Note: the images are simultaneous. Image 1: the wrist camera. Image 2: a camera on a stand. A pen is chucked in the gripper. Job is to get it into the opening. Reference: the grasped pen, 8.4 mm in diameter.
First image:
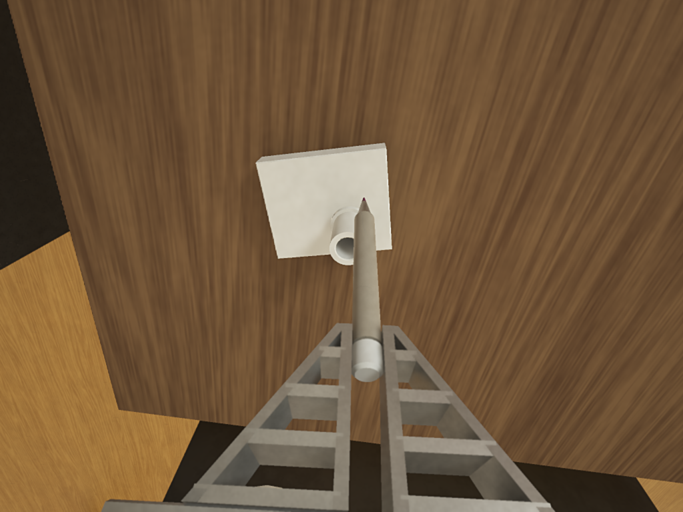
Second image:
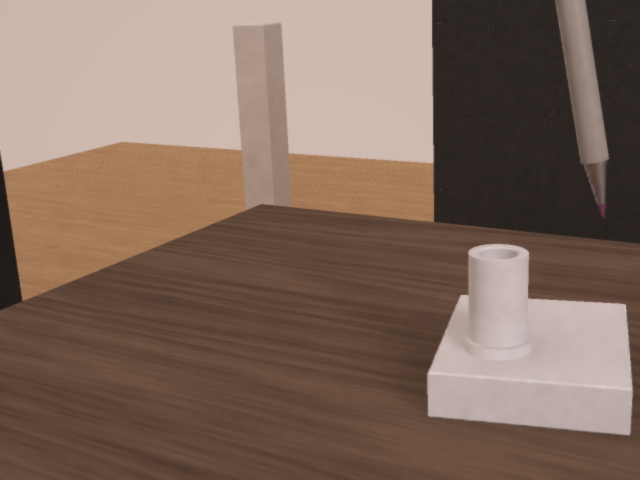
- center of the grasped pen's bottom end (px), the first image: [363, 198]
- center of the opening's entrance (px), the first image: [347, 249]
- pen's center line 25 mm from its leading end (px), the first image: [364, 228]
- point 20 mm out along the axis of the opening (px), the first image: [346, 266]
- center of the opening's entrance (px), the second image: [498, 252]
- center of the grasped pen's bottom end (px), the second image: [603, 217]
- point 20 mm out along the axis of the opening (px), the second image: [499, 195]
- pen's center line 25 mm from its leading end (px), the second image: [591, 139]
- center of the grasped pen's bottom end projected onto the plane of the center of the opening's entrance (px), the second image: [601, 267]
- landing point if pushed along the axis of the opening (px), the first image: [363, 187]
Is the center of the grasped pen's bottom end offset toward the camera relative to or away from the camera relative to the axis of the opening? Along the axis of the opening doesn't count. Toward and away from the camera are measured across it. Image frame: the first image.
toward
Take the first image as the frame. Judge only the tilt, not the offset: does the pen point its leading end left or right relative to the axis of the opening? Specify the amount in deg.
left, 0.8 degrees
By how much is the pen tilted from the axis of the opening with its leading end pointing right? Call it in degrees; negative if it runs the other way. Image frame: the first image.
-0.8
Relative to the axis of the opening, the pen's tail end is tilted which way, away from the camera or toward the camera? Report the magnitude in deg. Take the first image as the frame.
away, 10.4 degrees
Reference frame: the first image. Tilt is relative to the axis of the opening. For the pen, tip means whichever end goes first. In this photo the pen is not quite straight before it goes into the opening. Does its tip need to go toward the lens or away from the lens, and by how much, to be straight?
Away from the lens, 10.4°
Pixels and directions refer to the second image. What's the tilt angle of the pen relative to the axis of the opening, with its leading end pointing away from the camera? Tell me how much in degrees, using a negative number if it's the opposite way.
-1.1
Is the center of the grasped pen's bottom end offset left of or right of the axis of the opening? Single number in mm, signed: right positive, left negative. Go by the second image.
33
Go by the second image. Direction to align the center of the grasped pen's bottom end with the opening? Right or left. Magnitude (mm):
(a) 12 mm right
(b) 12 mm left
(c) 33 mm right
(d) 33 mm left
d
